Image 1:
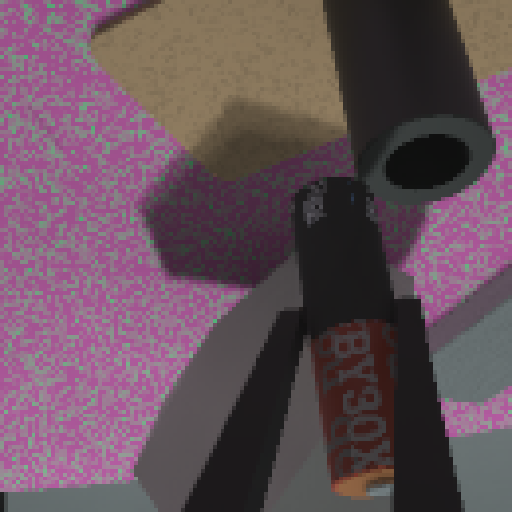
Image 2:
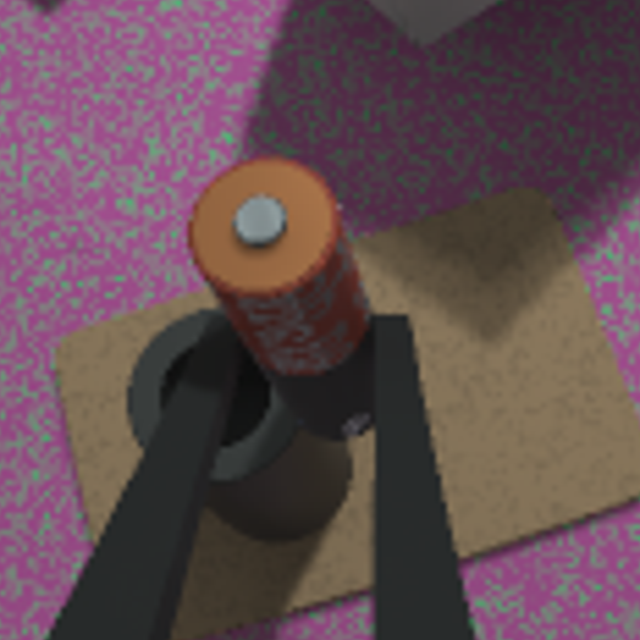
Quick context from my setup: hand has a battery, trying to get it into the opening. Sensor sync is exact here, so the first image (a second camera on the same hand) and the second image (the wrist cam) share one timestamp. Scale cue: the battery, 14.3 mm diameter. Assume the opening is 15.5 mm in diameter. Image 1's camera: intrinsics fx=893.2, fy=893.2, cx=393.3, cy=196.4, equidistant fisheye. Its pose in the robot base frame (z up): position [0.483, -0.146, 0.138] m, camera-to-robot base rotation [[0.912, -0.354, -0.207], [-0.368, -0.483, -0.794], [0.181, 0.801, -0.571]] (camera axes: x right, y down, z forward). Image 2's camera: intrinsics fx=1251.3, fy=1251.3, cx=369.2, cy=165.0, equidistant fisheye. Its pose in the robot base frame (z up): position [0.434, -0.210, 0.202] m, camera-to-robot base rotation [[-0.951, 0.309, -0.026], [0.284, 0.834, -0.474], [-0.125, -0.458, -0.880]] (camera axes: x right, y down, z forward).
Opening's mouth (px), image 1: (427, 163)
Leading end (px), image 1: (331, 200)
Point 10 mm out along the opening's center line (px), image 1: (439, 209)
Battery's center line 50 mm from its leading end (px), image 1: (381, 483)
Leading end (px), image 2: (339, 387)
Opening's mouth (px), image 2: (215, 393)
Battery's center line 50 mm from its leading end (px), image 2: (261, 224)
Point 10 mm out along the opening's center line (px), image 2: (196, 370)
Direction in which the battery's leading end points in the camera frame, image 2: [0.12, 0.46, 0.88]
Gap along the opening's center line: 4.6 mm
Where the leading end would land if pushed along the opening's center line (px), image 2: (344, 397)
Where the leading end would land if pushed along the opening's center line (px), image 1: (328, 179)
